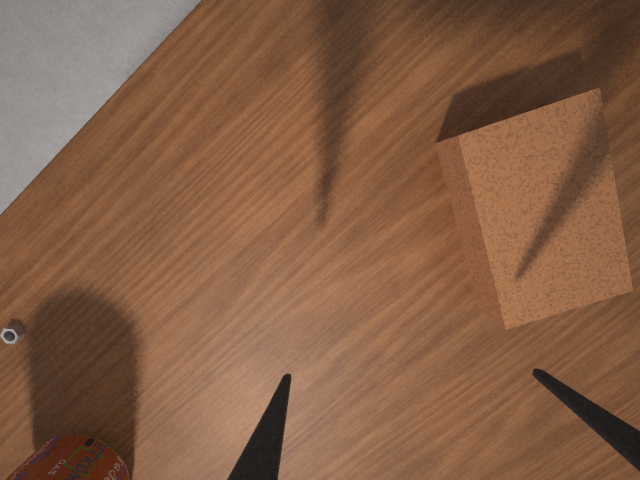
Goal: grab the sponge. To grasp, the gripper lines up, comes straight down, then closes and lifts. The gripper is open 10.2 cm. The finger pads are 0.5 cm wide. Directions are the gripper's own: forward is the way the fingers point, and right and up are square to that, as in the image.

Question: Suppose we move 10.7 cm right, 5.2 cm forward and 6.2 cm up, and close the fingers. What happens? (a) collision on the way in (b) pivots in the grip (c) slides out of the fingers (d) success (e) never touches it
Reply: a
